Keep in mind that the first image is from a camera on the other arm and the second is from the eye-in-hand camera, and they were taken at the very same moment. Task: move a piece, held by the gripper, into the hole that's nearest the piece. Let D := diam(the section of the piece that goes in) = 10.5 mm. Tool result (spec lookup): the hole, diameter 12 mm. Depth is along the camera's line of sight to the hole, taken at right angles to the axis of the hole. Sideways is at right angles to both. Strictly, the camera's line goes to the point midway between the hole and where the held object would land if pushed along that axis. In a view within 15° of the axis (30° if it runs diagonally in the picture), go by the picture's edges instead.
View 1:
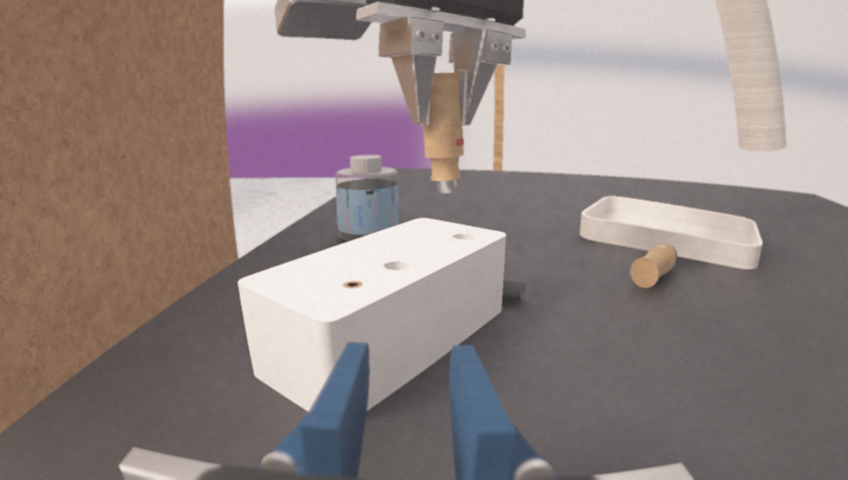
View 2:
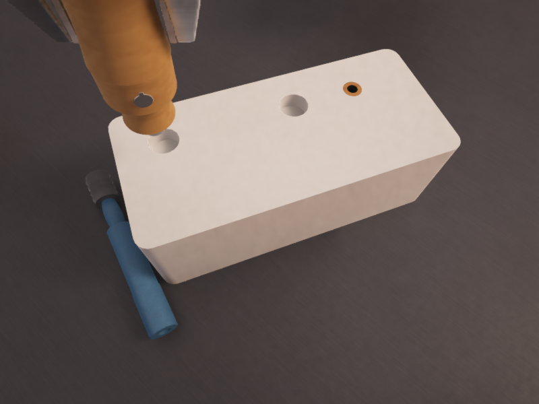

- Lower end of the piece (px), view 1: (446, 191)
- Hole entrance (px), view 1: (463, 236)
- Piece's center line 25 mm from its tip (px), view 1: (444, 145)
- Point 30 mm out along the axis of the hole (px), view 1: (464, 180)
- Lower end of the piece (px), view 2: (154, 127)
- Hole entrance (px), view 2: (163, 140)
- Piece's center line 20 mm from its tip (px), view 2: (139, 84)
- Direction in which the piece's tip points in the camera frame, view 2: [-0.07, 0.41, 0.91]
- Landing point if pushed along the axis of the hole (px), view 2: (168, 164)
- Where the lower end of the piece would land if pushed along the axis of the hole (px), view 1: (446, 232)
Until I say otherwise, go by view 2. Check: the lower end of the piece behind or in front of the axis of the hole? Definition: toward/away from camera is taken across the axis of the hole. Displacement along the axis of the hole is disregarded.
In front
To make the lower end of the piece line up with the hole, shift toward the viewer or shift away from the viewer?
Away
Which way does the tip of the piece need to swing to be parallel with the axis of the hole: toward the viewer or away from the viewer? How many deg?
Toward, 3.7 degrees
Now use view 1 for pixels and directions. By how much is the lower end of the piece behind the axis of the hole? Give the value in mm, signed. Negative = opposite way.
7.1
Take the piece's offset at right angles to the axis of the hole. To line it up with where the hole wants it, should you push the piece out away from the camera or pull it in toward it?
Pull in
